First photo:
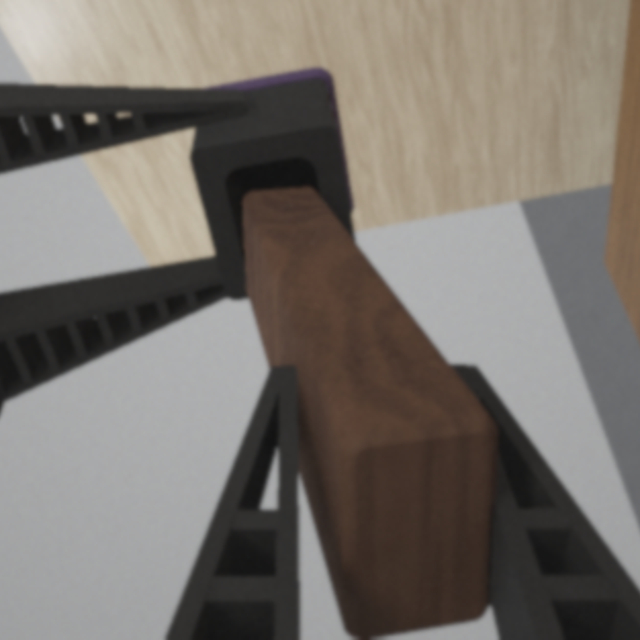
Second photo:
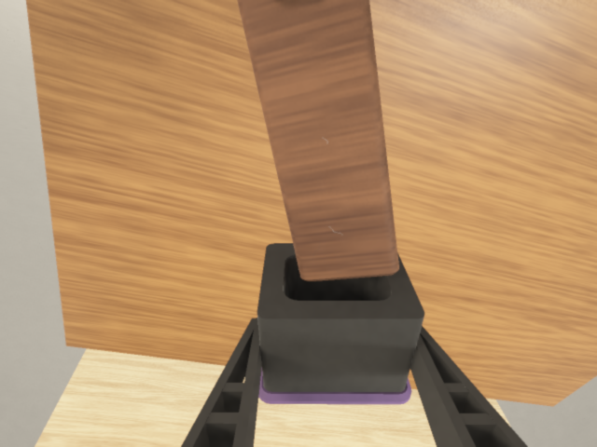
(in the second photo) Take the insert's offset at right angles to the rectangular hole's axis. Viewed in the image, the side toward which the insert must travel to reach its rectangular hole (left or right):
Left

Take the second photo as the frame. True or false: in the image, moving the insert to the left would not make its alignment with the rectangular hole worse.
True

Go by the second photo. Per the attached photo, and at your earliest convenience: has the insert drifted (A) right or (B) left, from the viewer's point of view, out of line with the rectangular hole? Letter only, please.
A

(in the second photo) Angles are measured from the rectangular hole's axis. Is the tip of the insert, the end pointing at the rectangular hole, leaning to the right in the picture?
Yes

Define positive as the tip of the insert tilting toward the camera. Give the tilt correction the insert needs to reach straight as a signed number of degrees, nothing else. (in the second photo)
-8

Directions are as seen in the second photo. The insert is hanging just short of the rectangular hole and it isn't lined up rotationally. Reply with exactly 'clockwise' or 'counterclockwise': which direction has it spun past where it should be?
clockwise
